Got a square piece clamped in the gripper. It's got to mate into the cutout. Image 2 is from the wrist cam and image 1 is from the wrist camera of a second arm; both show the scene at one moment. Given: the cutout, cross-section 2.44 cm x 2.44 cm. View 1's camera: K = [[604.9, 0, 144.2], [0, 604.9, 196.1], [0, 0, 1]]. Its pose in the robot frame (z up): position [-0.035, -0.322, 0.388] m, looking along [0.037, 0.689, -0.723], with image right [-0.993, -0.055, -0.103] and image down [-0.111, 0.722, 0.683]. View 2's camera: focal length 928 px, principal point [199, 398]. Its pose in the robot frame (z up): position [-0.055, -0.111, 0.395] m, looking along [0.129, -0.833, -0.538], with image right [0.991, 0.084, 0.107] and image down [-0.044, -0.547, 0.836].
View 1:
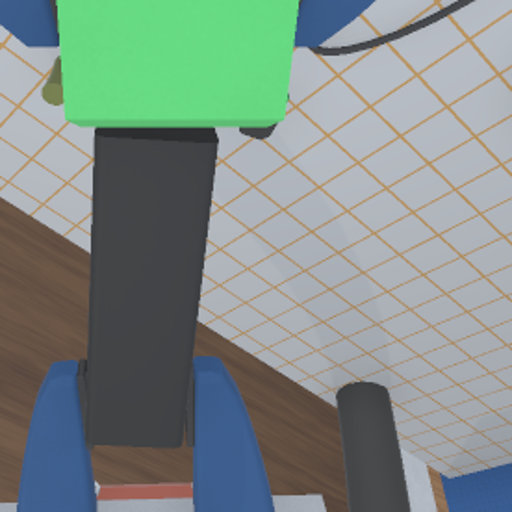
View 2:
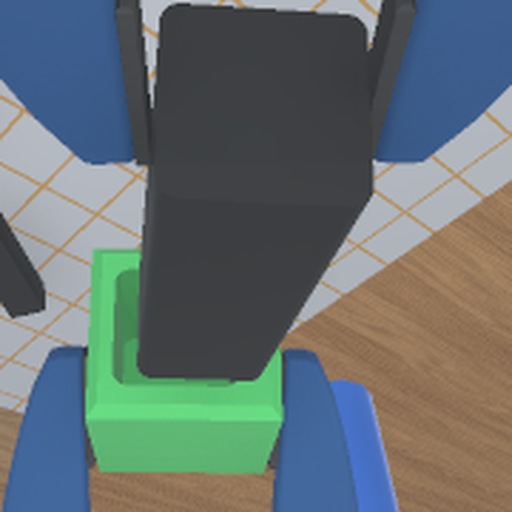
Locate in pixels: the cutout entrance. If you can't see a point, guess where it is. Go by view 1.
[178, 95]
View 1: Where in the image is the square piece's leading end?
[155, 121]
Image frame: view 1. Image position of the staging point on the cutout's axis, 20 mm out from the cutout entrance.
[176, 183]
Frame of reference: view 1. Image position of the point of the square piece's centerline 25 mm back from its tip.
[147, 231]
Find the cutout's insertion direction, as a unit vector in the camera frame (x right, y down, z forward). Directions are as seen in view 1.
[0.00, -0.87, -0.49]
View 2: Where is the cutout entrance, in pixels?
[176, 326]
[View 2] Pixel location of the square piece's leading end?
[200, 318]
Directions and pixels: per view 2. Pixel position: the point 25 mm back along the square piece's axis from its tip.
[215, 270]
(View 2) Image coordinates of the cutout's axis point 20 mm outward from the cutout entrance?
[177, 280]
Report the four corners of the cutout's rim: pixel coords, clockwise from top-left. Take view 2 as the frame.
[115, 269], [238, 271], [240, 386], [111, 384]
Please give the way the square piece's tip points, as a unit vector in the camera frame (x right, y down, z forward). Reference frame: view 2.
[-0.09, 0.23, 0.97]
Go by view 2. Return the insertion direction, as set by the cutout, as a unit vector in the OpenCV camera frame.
[-0.03, 0.33, 0.94]
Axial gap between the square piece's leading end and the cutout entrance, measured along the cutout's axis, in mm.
5.3 mm
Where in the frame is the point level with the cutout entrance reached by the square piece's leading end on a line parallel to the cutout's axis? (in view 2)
[199, 330]
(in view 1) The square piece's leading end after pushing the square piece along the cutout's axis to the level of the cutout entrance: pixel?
[156, 96]
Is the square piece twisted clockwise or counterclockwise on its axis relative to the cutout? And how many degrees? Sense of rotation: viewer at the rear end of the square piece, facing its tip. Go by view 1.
0°
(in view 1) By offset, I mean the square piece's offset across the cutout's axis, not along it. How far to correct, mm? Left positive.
-4.5 mm
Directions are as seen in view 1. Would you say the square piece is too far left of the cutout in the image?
Yes
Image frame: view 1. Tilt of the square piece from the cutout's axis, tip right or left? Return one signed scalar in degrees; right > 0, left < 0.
+3
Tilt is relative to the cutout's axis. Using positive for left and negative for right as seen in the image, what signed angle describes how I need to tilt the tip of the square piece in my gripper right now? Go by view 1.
3°
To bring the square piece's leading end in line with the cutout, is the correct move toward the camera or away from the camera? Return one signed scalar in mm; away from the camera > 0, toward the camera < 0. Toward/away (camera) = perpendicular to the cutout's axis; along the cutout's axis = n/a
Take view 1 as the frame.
+0.9
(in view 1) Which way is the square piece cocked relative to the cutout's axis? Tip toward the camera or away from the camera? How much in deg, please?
Away, 6°
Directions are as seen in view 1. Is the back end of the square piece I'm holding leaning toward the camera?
Yes.
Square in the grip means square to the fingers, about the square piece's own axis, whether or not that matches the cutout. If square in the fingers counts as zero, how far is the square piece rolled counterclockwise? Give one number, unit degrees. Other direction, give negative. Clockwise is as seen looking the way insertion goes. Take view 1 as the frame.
0
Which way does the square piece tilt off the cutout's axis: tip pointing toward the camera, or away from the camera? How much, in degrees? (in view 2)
Away, 6°
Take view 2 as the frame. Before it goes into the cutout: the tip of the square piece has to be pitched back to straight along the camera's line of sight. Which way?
Toward the lens
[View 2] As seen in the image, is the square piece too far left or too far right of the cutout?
Too far right
